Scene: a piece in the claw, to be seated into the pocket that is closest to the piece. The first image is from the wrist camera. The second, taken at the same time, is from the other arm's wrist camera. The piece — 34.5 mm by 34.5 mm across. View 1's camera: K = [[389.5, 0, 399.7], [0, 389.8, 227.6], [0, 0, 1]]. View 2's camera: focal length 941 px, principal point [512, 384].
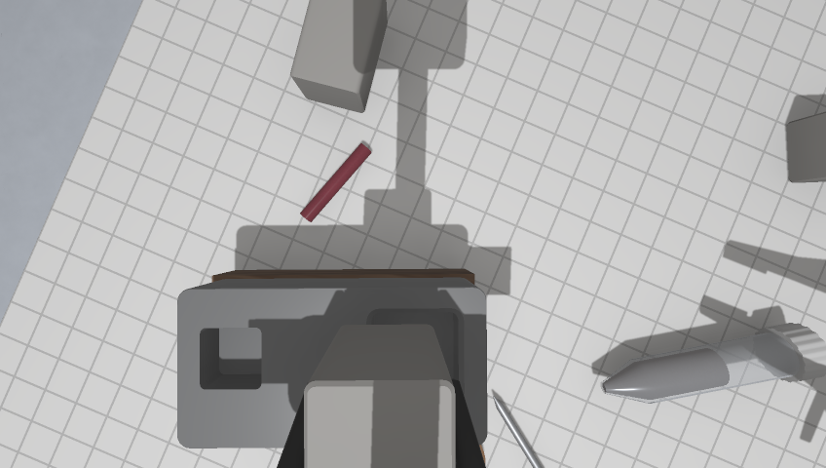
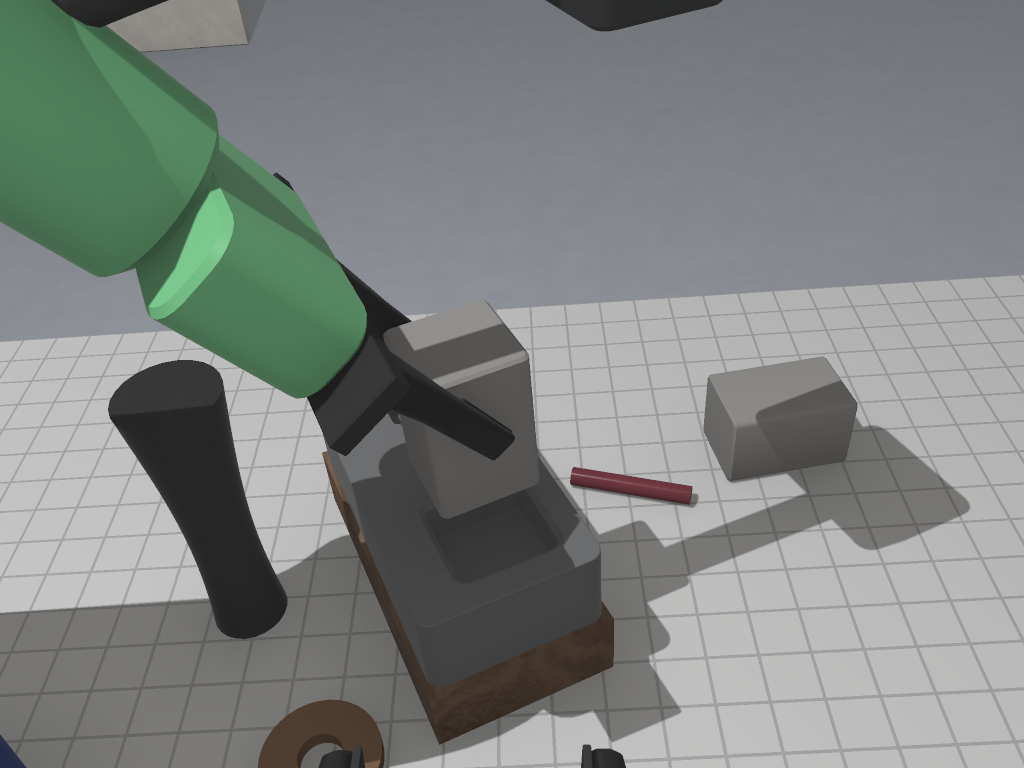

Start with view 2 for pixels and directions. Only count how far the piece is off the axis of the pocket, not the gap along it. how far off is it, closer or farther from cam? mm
farther, 10.5 mm
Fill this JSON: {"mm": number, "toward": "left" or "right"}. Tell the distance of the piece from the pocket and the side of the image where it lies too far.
{"mm": 3.2, "toward": "left"}
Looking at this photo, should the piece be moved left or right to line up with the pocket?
It should be moved right.
